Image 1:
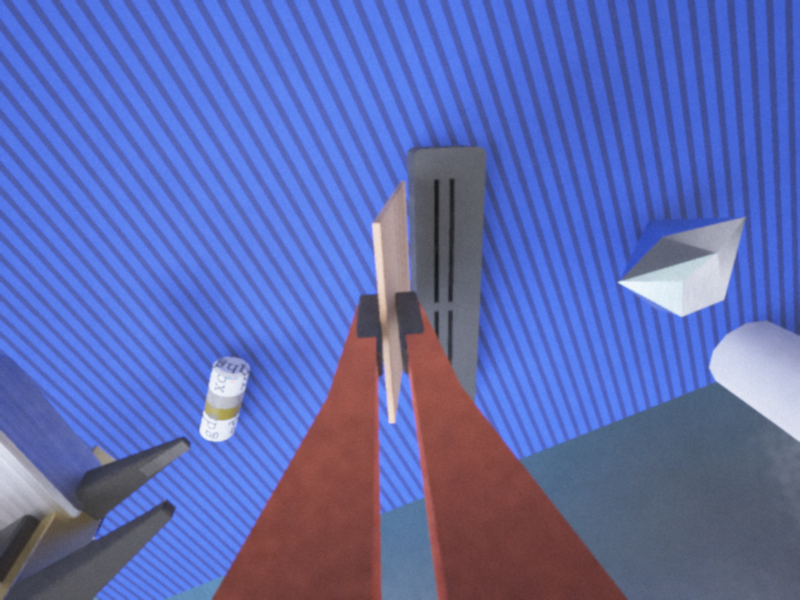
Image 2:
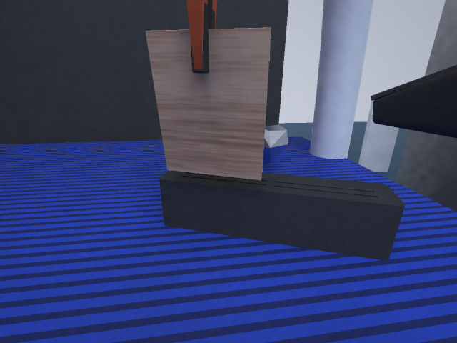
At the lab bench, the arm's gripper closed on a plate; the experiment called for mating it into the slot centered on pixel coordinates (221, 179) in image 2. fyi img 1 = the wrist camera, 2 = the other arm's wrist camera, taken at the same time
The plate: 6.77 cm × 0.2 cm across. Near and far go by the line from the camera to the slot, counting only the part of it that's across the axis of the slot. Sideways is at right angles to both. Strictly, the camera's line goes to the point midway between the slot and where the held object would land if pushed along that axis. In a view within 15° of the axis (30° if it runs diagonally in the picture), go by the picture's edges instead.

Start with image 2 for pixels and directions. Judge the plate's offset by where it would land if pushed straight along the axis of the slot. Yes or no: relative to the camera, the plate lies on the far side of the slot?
No
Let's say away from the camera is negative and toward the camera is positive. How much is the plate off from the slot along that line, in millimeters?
+15.9 mm
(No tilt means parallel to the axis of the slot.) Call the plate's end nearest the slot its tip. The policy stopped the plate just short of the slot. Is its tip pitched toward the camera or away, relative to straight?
Its tip is pitched away from the camera.
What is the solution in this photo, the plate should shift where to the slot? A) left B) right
B
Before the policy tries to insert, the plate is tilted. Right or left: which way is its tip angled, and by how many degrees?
Right, 1.6 degrees
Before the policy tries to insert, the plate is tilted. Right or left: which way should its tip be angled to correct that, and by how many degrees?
Left, 1.6 degrees
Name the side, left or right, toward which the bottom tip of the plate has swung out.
right
